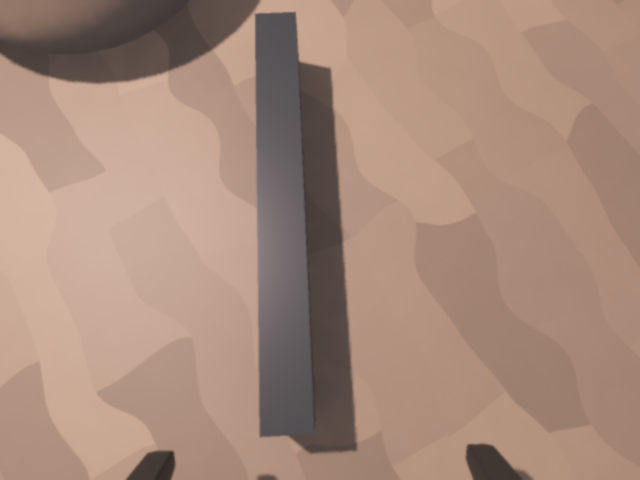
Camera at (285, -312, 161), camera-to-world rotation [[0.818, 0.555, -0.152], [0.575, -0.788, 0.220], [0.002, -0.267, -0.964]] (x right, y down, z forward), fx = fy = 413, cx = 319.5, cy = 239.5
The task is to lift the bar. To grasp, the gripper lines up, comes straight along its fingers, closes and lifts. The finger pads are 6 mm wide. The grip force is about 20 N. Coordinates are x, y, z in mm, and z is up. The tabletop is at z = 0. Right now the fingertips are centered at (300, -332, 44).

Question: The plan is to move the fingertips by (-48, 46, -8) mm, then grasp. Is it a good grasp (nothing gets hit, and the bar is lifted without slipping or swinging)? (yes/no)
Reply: no

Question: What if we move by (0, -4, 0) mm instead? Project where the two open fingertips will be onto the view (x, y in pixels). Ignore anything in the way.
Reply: (165, 470) and (459, 464)

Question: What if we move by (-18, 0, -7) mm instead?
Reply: (134, 412) and (403, 407)
